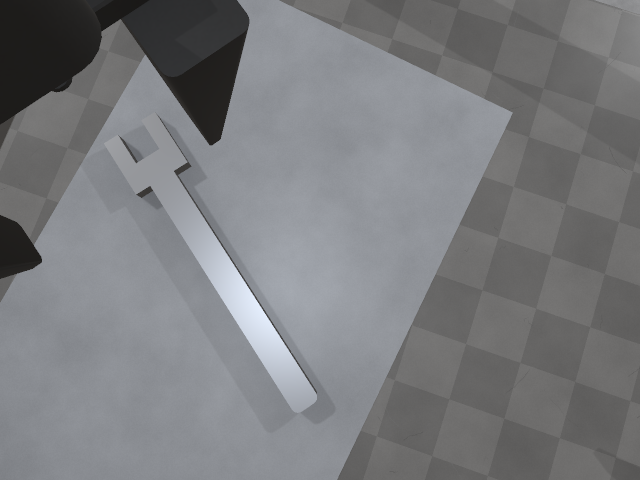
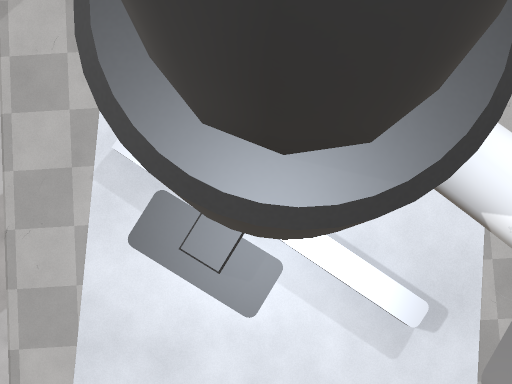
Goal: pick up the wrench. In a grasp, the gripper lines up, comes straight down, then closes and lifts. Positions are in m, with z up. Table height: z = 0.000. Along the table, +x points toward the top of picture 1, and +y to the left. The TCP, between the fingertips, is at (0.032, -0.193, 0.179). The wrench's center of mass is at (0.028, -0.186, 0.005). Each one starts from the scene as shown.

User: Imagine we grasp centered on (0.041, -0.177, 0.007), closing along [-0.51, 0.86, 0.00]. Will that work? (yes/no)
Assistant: yes

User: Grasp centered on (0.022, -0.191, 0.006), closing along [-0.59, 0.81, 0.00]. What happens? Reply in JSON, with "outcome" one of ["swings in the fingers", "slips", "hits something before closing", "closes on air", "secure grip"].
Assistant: {"outcome": "secure grip"}

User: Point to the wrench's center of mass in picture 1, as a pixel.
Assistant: (209, 250)

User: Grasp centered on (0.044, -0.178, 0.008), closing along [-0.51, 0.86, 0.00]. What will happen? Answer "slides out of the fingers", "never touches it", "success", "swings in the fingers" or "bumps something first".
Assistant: success

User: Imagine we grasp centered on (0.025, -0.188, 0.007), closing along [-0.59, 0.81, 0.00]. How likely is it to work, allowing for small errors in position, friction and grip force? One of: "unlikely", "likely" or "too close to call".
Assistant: likely

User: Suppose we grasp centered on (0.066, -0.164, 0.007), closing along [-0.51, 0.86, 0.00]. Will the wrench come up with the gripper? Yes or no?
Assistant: Yes
